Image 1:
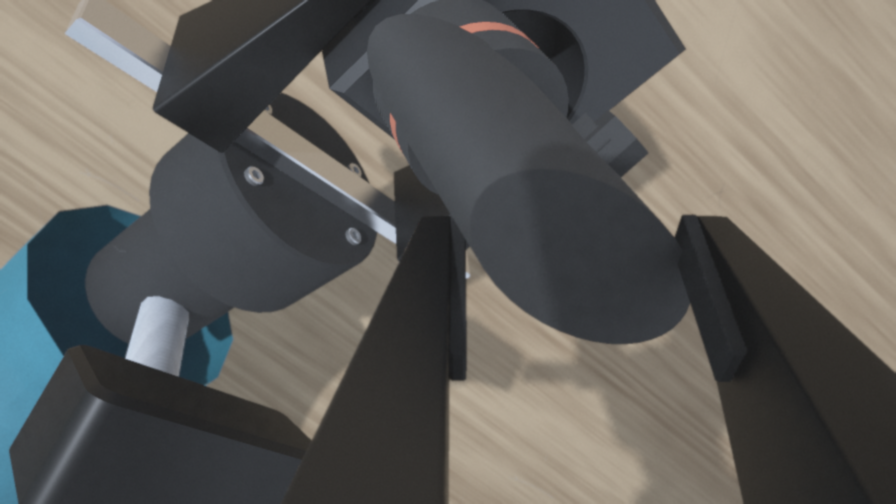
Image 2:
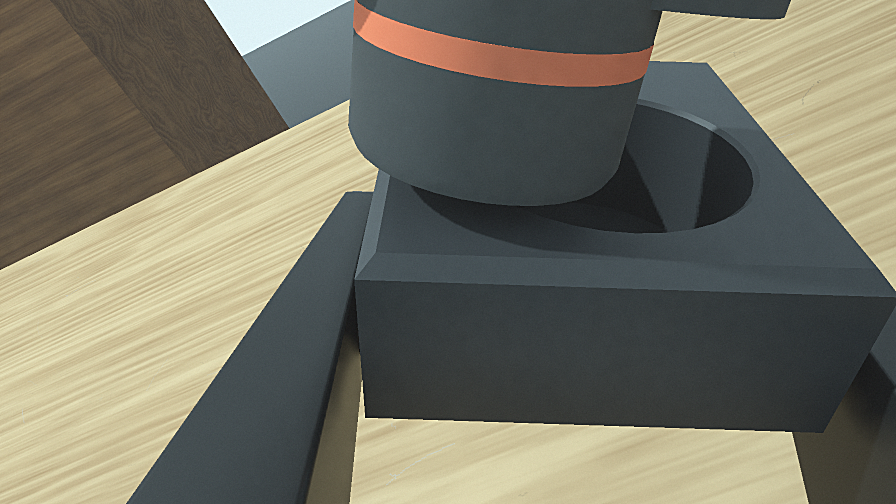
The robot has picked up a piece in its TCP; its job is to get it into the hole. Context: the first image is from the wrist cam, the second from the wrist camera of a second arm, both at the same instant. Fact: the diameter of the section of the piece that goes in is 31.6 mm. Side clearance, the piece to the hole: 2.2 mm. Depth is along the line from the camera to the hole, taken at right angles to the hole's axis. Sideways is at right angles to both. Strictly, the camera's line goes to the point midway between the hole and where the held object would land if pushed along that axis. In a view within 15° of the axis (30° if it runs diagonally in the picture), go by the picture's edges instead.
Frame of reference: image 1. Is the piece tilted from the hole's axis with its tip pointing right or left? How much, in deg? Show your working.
Tip at (445, 70)
50 mm back along its center line: (566, 230)
If it were straight, that would be at (520, 238)
The difference has a component of 44.1 px right
At about 6.69 px/mm, that's 44.1 / 6.69 = 6.6 mm
Its rear end leans asin(6.6 / 50) = 8° that way, so its tip points left
Answer: left, 8 degrees

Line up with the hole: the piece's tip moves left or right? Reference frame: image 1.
right

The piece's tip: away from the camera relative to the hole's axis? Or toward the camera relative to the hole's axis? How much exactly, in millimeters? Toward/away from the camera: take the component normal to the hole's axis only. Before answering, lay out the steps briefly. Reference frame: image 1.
Image 1: tip at (445, 70), hole at (507, 92)
Image 2: tip at (482, 147), hole at (604, 149)
Let g be the gap along the axis, d the offset away from image 1's camera, and s the offset to the right in image 1
s ≈ -9.4 mm
In image 1 it looks -10.0 mm out along the axis: 0.59 g + 0.81 d + 0.04 s = -10.0
In image 2 it looks -1.8 mm out along the axis: 0.9 g - 0.01 d + 0.44 s = -1.8
Solving: g = 2.4 mm, d = -13.7 mm
Answer: toward, 13.7 mm

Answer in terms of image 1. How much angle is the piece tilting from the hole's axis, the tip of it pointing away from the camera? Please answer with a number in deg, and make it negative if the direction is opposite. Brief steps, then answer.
If it were straight, the piece would be seen about 32° from end-on
It's seen about 37° from end-on
Its rear end leans 37 - 32 = 5° away from the camera, so its tip points toward the camera
Answer: -5
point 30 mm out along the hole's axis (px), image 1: (554, 176)
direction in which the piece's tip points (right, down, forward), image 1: [-0.37, -0.67, 0.65]
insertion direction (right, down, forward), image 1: [-0.23, -0.69, 0.68]
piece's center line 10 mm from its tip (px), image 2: (496, 63)
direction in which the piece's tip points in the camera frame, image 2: [-0.13, 0.86, 0.50]
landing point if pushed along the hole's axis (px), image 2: (480, 166)
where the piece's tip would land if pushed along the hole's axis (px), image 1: (442, 64)
